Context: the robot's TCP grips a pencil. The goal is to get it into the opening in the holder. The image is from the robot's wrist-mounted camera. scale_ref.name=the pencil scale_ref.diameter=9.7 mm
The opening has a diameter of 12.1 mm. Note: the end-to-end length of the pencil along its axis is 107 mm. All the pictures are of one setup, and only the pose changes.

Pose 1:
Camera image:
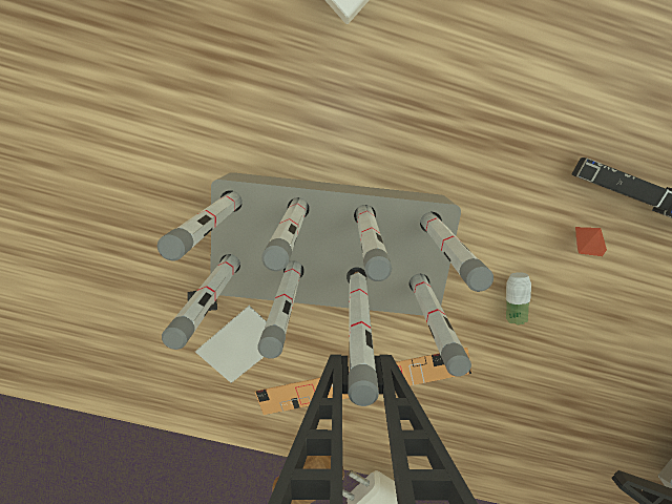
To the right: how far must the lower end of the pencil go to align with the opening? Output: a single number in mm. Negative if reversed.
-1

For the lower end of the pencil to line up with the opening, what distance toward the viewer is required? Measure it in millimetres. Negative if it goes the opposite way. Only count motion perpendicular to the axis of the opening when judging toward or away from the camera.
-4

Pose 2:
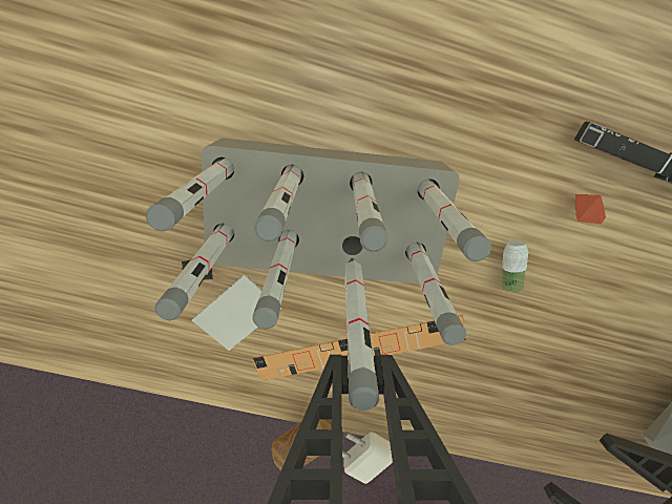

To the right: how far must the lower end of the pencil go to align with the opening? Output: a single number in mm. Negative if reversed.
1

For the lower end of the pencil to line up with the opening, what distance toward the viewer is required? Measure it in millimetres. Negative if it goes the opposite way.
5

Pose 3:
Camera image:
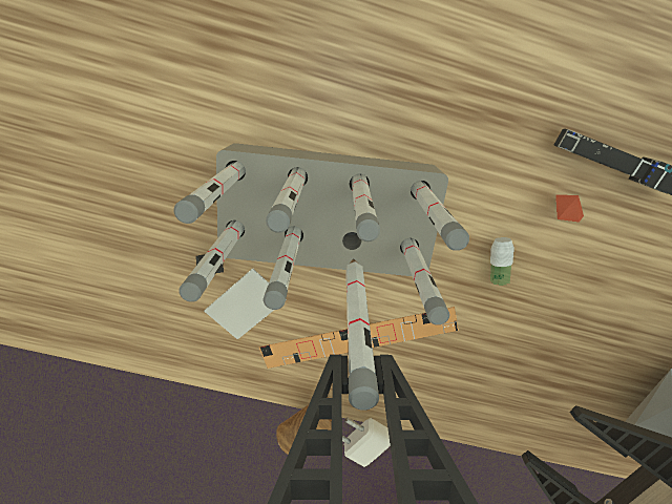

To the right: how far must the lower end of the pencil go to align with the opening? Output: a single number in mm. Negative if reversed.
0

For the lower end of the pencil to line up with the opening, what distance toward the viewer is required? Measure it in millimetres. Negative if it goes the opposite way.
0

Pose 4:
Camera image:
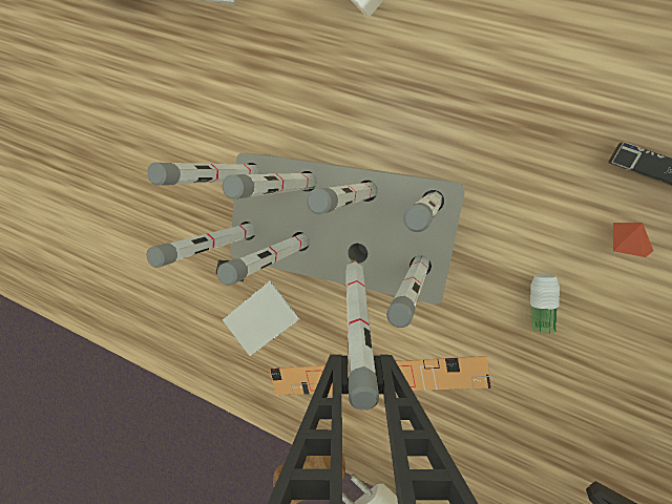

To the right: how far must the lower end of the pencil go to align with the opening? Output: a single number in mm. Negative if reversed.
0

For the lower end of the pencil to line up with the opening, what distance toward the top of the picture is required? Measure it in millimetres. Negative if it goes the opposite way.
2

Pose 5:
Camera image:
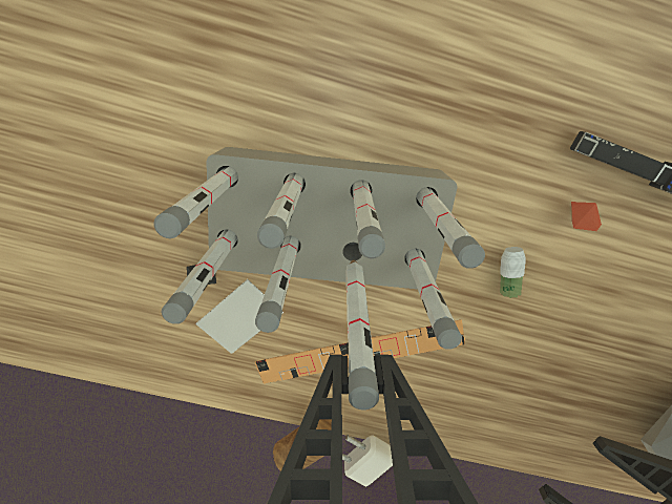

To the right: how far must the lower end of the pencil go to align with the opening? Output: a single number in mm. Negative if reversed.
0

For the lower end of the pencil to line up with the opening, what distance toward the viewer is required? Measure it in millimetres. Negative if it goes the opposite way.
1

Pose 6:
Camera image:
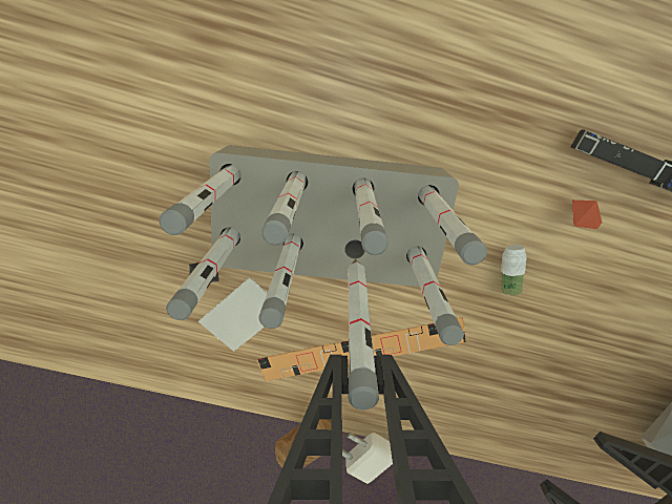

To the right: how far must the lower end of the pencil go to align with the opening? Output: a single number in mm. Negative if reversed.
0

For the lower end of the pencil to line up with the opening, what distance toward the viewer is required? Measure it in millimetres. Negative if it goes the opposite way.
1

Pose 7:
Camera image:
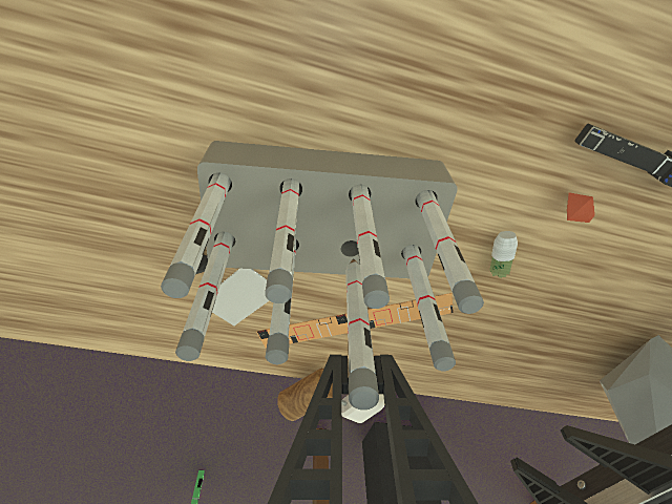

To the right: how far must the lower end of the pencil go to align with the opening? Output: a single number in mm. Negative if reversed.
-1

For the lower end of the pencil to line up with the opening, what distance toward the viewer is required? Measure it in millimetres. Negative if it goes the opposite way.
-2

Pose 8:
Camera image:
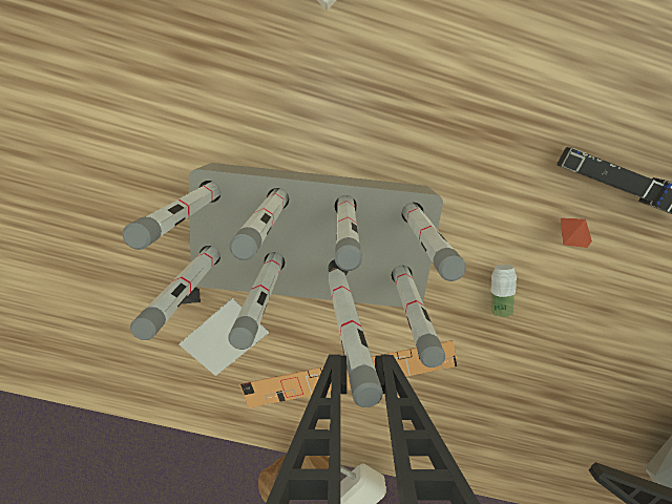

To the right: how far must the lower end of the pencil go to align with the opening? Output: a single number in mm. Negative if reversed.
3

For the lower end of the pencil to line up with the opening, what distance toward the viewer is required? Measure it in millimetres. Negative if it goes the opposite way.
-1
